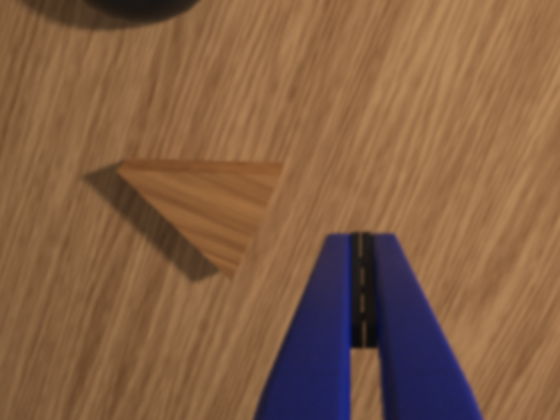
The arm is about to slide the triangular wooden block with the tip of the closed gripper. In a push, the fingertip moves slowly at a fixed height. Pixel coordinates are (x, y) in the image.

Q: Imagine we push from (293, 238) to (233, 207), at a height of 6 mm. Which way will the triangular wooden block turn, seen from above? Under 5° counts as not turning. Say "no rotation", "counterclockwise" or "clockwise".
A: no rotation
